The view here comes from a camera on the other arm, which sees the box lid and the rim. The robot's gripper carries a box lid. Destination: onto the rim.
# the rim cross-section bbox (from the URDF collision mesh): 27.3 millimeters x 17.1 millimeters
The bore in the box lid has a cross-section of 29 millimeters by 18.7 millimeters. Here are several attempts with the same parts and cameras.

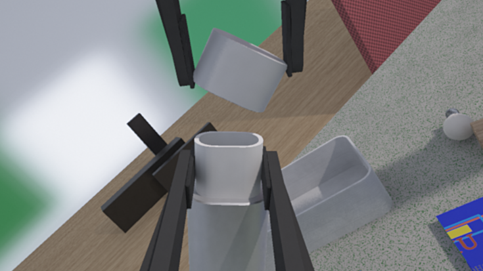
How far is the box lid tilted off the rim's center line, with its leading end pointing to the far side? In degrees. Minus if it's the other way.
1
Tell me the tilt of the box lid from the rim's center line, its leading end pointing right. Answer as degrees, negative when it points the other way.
-25
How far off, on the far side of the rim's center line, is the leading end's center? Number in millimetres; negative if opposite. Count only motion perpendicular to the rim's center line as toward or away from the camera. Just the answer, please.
7.3
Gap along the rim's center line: 16.8 mm

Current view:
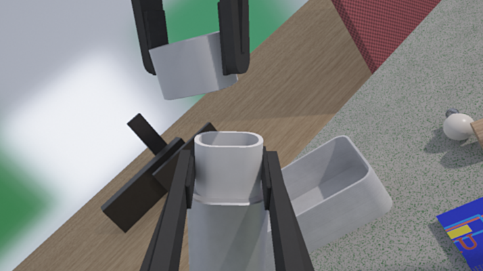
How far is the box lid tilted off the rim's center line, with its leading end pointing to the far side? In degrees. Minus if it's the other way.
-3
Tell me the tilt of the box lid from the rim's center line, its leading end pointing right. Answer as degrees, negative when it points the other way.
14
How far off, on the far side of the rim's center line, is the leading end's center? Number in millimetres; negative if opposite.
12.3
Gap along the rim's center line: 17.3 mm

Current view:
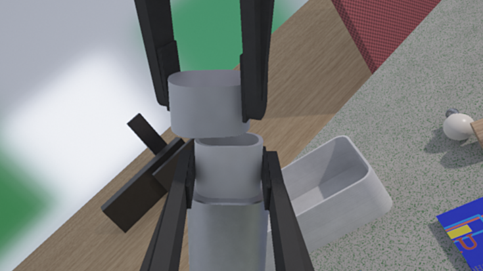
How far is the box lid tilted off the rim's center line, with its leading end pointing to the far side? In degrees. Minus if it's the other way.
6
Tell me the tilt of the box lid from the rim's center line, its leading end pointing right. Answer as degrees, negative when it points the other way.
0
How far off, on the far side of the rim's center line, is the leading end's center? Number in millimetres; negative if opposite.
4.3
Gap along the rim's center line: 3.8 mm

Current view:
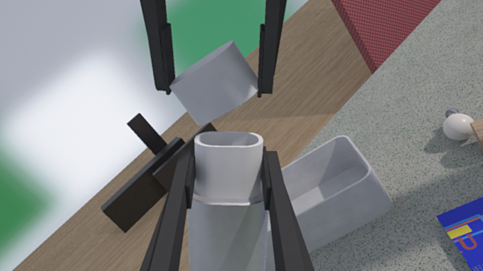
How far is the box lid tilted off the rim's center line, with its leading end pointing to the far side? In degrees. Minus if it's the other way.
2
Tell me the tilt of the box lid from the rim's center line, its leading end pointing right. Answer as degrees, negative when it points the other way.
34
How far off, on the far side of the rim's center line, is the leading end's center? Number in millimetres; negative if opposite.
11.1
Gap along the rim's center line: 11.3 mm

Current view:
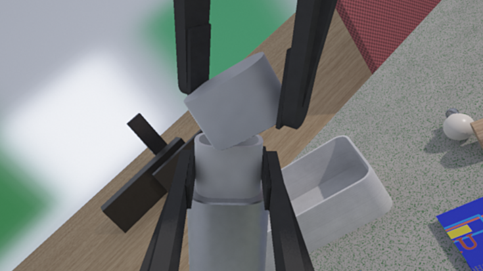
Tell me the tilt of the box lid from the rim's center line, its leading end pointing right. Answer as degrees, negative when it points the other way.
32
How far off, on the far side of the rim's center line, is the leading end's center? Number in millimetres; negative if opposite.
-11.6
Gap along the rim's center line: 9.7 mm

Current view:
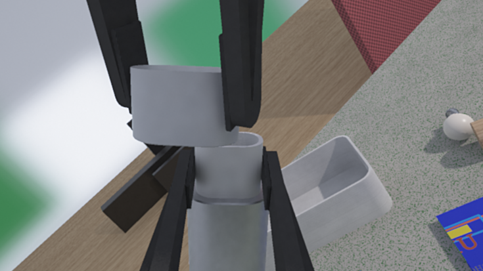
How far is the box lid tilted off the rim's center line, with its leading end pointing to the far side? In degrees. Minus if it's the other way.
-6
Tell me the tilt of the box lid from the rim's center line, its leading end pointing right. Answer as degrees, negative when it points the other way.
-2
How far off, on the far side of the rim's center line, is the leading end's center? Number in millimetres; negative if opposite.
-30.7
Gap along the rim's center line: 12.8 mm

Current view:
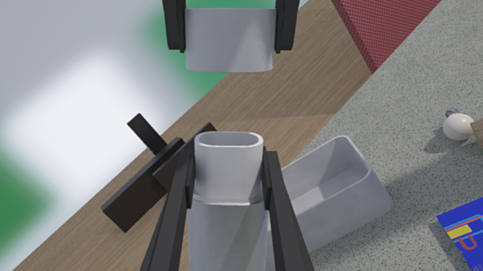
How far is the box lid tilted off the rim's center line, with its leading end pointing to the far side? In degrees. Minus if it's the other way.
0
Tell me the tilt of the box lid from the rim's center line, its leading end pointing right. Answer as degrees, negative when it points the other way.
0
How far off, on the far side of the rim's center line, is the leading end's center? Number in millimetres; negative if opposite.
0.0
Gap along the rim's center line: 28.5 mm

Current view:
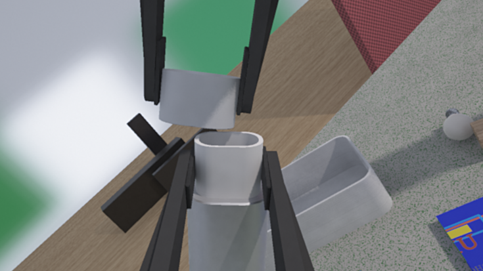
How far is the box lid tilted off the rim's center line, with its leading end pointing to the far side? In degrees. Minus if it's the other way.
-8
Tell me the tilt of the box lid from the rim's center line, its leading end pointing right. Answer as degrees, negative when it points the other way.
-7
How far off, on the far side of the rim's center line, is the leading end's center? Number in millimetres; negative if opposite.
10.4
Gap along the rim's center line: 3.7 mm
